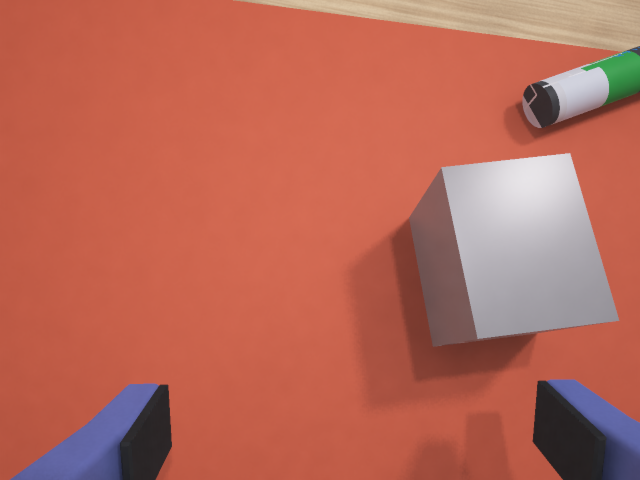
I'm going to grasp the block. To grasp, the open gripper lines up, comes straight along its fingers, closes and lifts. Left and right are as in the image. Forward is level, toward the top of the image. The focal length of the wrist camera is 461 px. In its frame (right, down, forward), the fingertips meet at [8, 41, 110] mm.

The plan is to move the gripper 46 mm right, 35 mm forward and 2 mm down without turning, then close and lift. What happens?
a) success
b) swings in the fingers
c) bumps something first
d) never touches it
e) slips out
a

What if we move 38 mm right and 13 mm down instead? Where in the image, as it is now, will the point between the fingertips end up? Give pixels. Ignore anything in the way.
[491, 408]
